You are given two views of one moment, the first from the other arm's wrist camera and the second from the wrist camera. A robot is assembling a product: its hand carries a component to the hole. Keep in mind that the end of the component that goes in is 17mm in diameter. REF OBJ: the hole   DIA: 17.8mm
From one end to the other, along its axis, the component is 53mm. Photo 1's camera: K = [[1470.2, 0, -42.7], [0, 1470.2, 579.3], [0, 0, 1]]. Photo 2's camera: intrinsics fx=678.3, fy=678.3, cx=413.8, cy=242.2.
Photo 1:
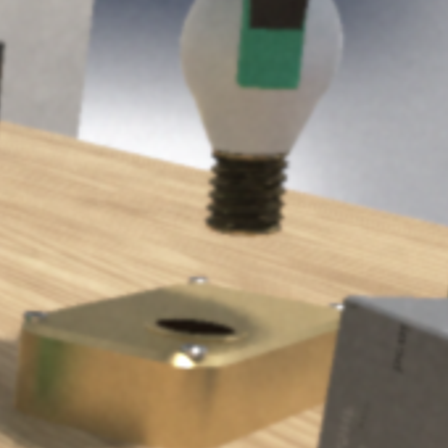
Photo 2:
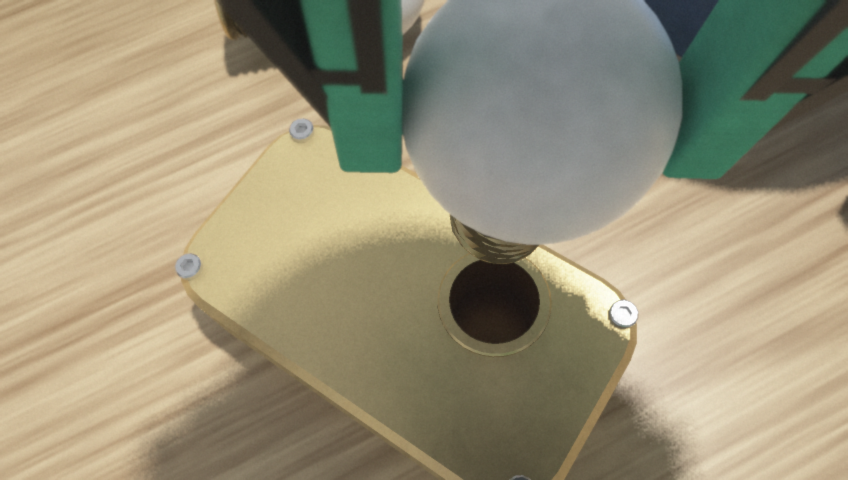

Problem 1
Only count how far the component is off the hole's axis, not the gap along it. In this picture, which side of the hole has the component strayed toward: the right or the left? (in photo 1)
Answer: It has strayed toward the right.

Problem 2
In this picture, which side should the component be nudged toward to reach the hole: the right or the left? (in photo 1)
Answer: It should be nudged toward the left.

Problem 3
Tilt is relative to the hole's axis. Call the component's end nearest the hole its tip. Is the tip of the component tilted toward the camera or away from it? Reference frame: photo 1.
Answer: away

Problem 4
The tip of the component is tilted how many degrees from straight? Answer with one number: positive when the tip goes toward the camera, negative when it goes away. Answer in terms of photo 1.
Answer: -5°
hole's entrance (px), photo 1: (195, 326)
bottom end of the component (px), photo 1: (243, 228)
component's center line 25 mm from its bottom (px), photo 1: (254, 107)
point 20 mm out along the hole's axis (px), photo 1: (208, 235)
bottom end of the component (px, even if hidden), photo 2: (498, 219)
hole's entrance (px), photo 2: (494, 299)
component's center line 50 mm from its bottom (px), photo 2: (558, 41)
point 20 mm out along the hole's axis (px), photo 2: (499, 262)
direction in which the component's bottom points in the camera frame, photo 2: [0.00, 0.33, 0.95]
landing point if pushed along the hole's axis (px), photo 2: (493, 265)
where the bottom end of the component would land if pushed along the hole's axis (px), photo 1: (227, 329)
